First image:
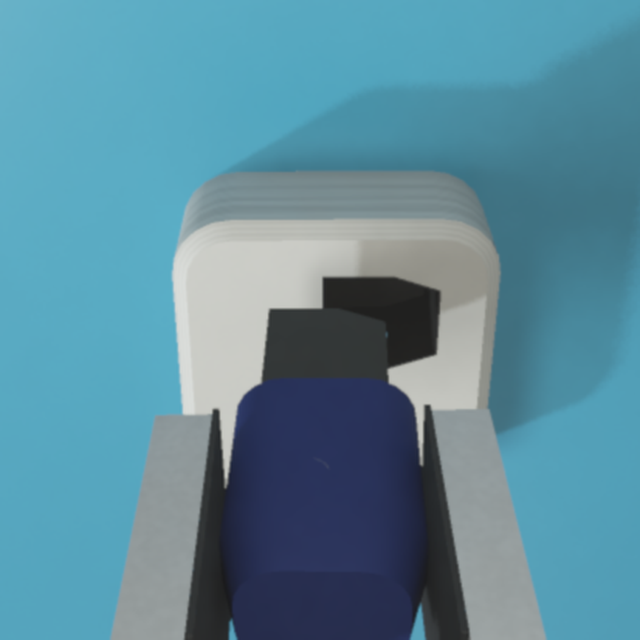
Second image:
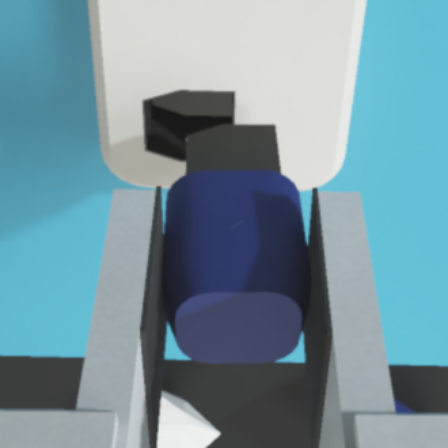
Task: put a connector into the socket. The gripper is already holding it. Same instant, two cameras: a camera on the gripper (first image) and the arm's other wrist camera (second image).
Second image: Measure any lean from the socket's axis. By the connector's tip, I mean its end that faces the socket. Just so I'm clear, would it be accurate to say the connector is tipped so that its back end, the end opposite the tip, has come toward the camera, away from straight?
Yes
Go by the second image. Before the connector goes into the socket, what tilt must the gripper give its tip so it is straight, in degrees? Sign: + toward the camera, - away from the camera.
+2°
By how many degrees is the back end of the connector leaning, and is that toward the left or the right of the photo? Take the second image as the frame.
2°, toward the right.
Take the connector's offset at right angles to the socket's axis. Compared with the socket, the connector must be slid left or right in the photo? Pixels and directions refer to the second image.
Left
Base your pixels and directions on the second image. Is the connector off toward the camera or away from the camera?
away from the camera
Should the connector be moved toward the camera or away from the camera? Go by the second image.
toward the camera
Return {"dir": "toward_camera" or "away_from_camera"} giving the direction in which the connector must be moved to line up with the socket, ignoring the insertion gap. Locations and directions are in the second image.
{"dir": "toward_camera"}
